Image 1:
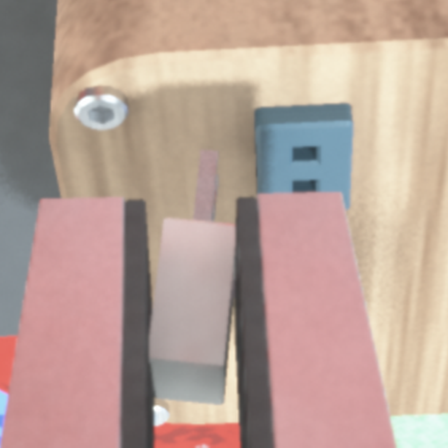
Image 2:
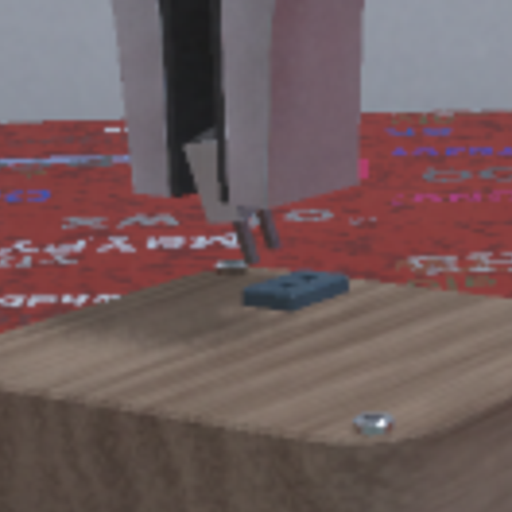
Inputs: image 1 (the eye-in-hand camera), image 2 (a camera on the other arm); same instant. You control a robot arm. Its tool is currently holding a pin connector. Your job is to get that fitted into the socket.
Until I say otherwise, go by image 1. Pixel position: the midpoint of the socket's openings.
(304, 173)
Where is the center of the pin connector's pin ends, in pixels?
(209, 165)
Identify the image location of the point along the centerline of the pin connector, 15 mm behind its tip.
(192, 330)
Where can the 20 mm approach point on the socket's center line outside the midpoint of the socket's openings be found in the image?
(324, 371)
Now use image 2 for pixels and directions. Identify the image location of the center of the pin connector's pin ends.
(263, 255)
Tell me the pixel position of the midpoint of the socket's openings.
(295, 281)
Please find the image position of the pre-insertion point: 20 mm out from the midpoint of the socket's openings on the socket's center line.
(289, 139)
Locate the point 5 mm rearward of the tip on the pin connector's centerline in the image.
(253, 223)
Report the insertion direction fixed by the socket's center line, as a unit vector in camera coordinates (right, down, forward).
[0.01, 0.97, 0.22]
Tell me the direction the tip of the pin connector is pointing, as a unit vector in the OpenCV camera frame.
[0.24, 0.91, 0.34]
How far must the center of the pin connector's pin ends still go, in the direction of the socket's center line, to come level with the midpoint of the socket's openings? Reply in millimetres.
1.9 mm
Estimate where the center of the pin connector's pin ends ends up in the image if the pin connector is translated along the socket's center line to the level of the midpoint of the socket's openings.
(264, 268)
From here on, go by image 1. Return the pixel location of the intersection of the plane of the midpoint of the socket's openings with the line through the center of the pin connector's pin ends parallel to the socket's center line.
(209, 148)
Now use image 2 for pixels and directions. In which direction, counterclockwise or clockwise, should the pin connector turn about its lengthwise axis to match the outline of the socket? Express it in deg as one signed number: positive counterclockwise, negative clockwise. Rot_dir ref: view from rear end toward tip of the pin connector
2
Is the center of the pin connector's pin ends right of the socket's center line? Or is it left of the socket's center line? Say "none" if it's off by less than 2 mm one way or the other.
Left
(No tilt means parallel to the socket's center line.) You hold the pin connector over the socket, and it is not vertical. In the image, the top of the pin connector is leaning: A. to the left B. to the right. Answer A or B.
A
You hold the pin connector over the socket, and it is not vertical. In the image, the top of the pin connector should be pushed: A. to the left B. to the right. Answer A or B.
B
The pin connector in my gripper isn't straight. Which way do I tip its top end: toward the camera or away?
Away from the camera.
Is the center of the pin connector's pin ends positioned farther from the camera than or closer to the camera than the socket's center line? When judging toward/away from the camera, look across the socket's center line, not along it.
Farther
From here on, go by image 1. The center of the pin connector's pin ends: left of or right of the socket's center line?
Left
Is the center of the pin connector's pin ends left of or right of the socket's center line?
Left
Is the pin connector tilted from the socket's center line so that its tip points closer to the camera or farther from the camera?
Closer
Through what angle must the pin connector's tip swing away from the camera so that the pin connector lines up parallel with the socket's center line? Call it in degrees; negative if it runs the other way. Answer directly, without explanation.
13
